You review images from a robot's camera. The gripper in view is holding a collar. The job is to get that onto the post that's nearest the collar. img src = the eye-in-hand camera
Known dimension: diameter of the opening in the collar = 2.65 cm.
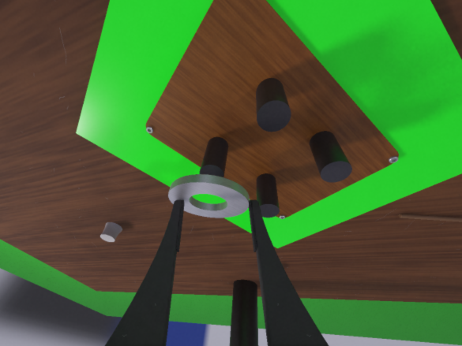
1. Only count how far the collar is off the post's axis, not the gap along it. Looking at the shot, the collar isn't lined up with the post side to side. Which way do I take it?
Left
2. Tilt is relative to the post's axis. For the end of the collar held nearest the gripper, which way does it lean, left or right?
right
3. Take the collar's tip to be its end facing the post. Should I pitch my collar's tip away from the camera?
Yes.
